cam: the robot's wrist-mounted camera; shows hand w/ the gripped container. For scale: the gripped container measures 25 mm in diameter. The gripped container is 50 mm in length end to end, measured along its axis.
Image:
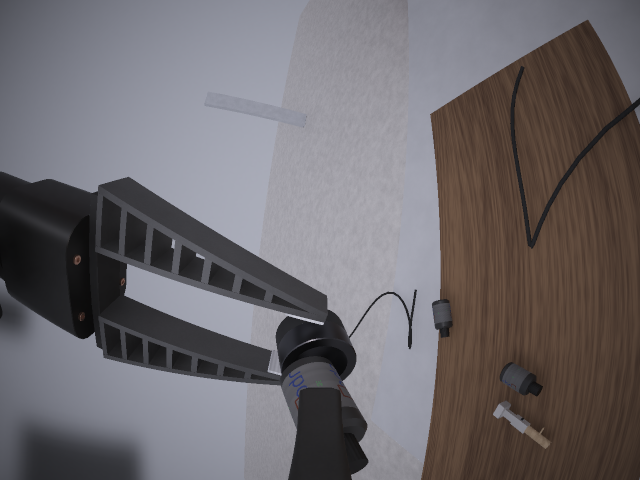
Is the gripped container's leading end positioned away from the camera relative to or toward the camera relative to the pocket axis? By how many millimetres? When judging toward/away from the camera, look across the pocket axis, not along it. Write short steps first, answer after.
Leading end at (305, 373), pocket at (319, 367)
Gap along the axis ≈ 4.1 mm
Pushed straight in, it lands at (304, 367)
Its miss has a component of 3.7 px toward the camera
Scale that way ≈ 1.43 px/mm
Offset = 3.7 / 1.43 = 2.6 mm
Answer: toward, 2.6 mm
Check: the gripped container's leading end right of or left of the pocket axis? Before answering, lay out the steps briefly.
Leading end at (305, 373), pocket at (319, 367)
Gap along the axis ≈ 4.1 mm
Pushed straight in, it lands at (304, 367)
Its miss has a component of 14.9 px left
Scale that way ≈ 2.18 px/mm
Offset = 14.9 / 2.18 = 6.8 mm
Answer: left
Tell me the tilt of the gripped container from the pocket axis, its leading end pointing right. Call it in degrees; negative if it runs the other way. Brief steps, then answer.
Leading end at (305, 373)
50 mm back along its center line: (351, 467)
If it were straight, that would be at (332, 473)
The difference has a component of 19.6 px right
At about 2.95 px/mm, that's 19.6 / 2.95 = 6.6 mm
Its rear end leans asin(6.6 / 50) = 8° that way, so its leading end points left
Answer: -8
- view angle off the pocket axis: 48°
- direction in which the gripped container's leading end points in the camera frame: [-0.34, -0.36, 0.87]
